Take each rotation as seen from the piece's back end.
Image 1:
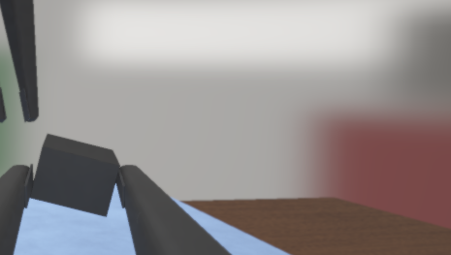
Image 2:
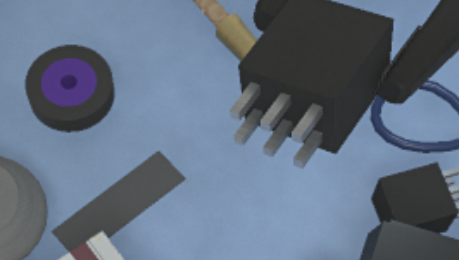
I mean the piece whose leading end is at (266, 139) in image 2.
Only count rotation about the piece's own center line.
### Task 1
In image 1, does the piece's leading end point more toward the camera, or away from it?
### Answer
Away

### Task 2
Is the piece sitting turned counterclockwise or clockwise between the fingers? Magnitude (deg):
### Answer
Clockwise, 14°
